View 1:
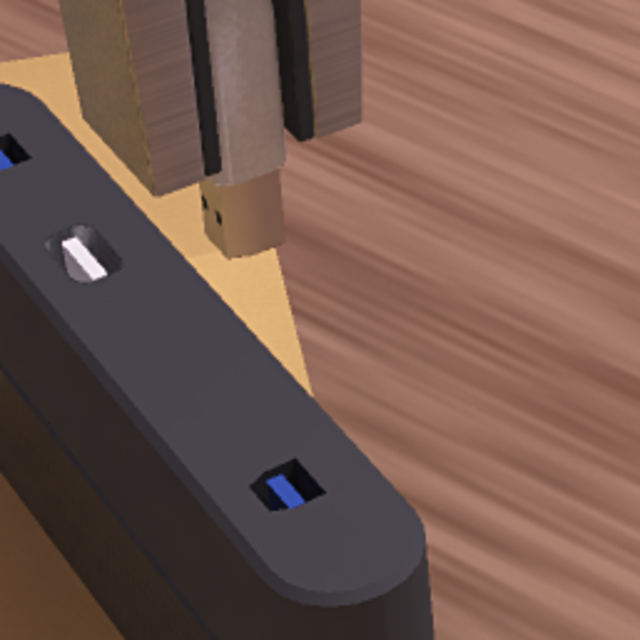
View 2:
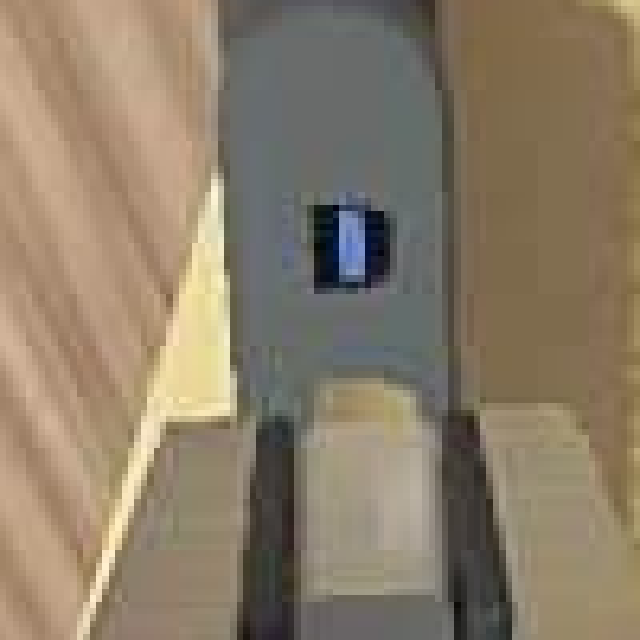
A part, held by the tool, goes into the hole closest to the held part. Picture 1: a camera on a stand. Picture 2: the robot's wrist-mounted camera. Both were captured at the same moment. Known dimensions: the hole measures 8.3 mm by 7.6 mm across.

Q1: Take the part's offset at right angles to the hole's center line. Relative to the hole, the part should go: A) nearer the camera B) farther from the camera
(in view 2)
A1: A
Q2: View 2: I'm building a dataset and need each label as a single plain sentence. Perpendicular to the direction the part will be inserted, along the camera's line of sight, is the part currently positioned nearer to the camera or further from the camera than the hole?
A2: It is positioned further from the camera.
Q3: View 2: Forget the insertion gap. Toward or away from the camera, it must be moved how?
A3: Toward the camera
